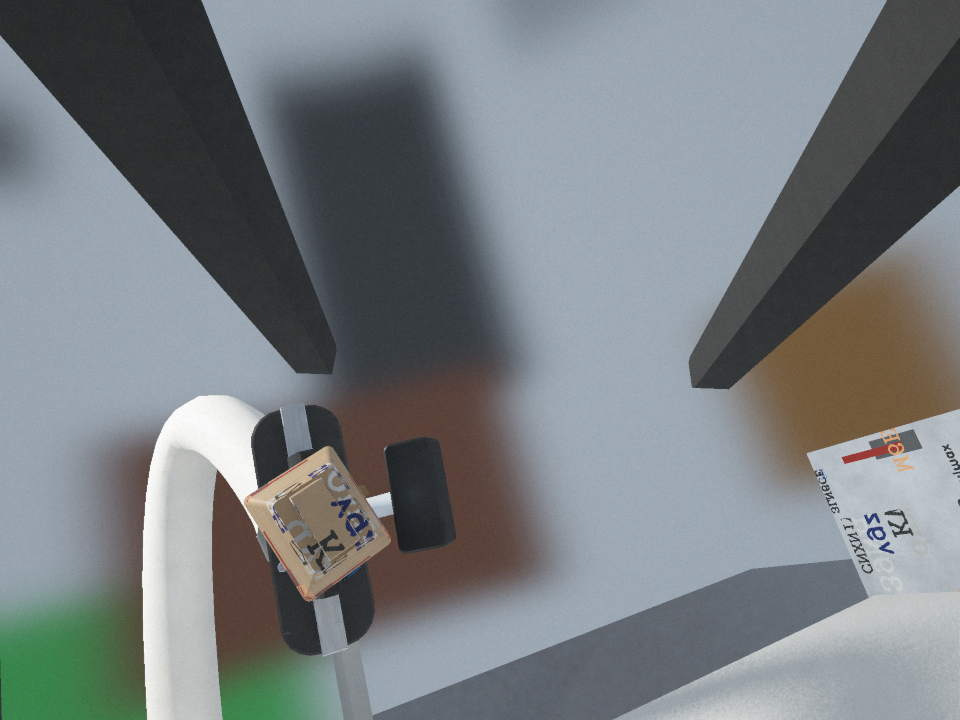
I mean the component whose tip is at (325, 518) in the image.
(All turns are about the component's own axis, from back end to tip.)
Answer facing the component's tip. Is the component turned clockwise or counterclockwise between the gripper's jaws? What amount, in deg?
Counterclockwise, 22°
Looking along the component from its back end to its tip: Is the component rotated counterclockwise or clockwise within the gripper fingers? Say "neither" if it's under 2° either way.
Clockwise
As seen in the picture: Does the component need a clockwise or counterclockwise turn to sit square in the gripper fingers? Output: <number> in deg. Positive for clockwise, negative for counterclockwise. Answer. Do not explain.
22
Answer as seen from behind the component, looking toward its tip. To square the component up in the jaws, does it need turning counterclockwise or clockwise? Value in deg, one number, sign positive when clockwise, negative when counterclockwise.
-22
